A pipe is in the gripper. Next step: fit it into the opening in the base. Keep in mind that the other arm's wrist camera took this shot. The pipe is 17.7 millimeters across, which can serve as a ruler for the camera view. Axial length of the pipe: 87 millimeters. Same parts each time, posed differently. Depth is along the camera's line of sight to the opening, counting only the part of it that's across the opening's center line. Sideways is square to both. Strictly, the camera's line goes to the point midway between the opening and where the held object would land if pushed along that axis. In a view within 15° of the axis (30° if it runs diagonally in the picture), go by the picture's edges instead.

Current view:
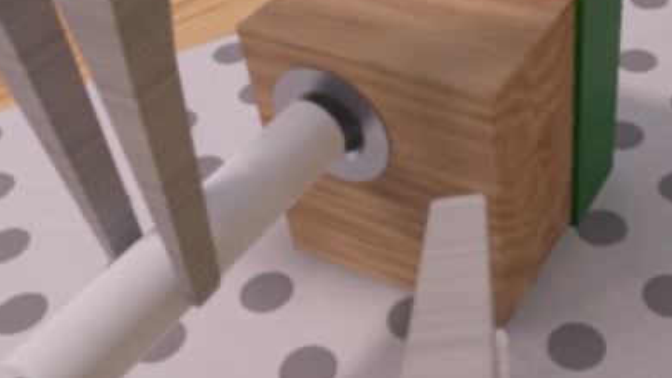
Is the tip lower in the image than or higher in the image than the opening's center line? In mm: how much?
Higher, 1.9 mm

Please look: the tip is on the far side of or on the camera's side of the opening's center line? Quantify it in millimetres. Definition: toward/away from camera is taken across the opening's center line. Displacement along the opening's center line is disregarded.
Camera's side, 2.6 mm

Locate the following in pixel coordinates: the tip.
(315, 130)

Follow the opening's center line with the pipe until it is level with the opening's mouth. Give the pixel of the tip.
(328, 117)

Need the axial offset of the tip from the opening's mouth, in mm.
5.9 mm

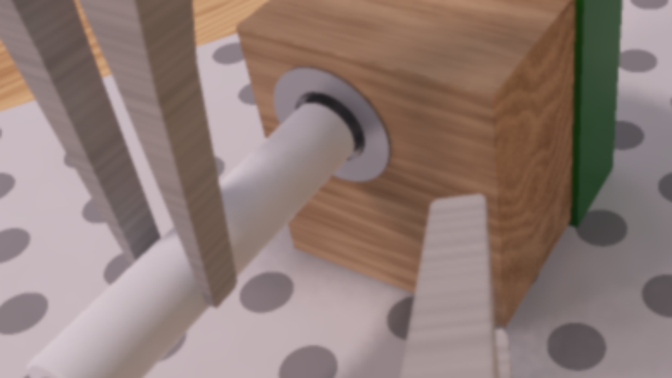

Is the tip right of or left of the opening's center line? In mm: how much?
0.0 mm

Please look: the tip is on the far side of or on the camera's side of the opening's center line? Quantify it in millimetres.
0.0 mm

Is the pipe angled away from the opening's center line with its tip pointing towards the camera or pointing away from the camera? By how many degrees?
0°

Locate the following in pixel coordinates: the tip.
(324, 132)

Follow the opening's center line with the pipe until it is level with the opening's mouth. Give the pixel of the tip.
(329, 126)

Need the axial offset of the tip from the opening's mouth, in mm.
2.4 mm

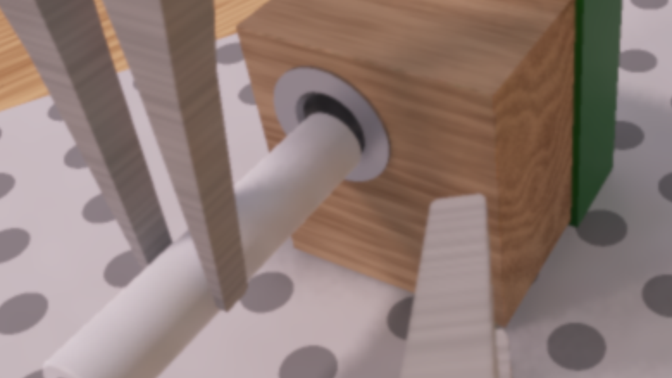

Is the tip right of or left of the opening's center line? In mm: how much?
Right, 3.1 mm

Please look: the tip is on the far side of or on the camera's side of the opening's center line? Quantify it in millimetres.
Far side, 3.5 mm

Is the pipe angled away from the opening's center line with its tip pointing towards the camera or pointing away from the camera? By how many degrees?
Away, 1°

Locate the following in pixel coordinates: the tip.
(332, 141)

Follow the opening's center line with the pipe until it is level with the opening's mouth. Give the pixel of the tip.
(332, 141)

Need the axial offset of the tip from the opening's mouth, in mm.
0.4 mm

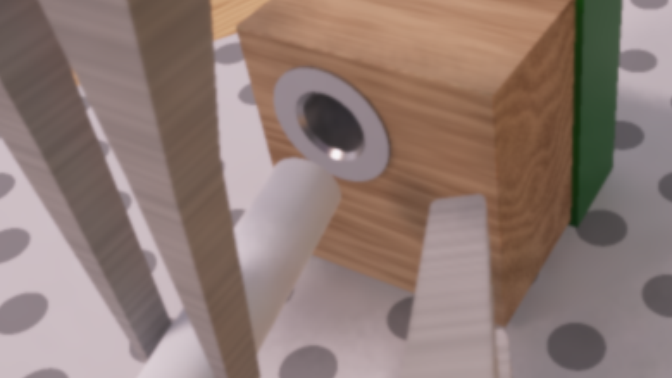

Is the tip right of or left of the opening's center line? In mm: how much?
Right, 6.0 mm

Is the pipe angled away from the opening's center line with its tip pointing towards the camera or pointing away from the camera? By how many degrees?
Away, 8°

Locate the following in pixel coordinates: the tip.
(306, 186)

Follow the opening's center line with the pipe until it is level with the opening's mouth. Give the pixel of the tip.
(352, 137)

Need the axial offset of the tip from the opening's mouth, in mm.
20.1 mm

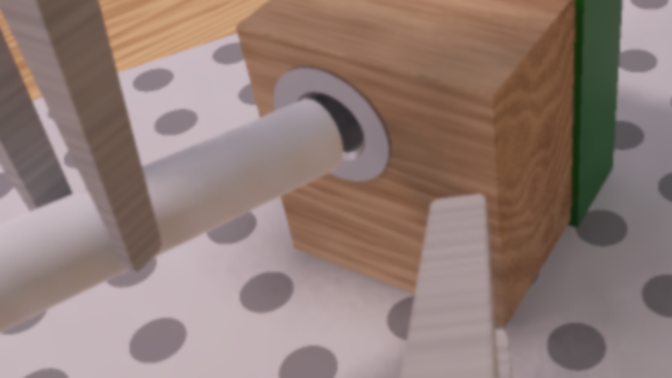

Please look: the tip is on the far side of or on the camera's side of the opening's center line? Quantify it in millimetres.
Camera's side, 15.8 mm

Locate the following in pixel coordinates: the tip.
(318, 135)

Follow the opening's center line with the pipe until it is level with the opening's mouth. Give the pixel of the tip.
(355, 97)

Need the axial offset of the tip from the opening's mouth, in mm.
15.8 mm

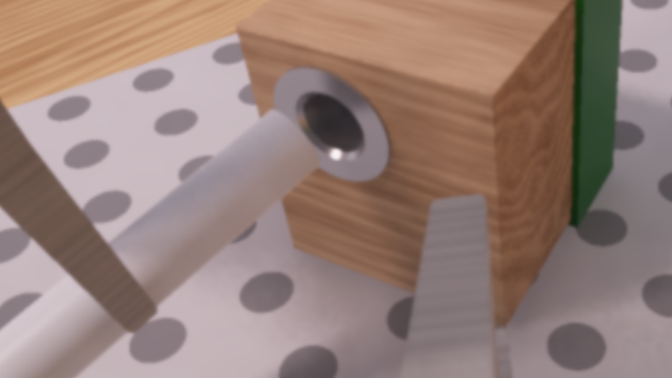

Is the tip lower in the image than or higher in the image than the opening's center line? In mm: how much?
Higher, 4.1 mm

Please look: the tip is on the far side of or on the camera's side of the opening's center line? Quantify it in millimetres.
Camera's side, 4.5 mm

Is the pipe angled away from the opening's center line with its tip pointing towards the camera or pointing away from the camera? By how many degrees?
Towards, 20°

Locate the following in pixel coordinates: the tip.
(294, 138)

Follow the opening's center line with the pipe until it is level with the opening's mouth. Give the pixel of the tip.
(325, 107)

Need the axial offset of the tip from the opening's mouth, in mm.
13.2 mm

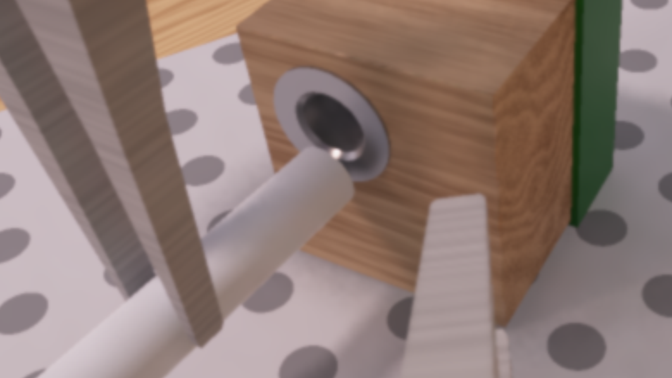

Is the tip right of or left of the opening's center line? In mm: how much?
Right, 8.1 mm

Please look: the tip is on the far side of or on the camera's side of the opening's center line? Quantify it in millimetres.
Far side, 8.4 mm

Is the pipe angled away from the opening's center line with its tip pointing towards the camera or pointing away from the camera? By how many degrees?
Towards, 3°

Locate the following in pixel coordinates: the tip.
(327, 175)

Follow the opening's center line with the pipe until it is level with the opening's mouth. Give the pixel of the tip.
(339, 162)

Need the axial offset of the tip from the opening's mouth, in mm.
5.7 mm

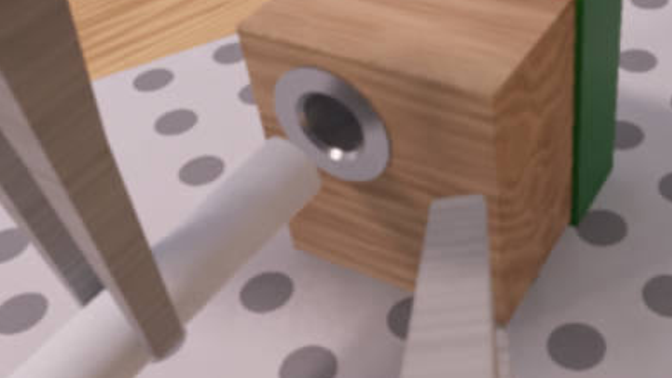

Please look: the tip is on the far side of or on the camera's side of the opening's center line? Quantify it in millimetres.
Far side, 2.9 mm

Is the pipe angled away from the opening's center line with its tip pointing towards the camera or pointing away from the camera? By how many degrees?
Towards, 7°

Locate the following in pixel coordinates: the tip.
(293, 165)

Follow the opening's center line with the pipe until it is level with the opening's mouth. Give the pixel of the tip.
(326, 132)

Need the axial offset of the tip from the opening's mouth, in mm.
14.2 mm
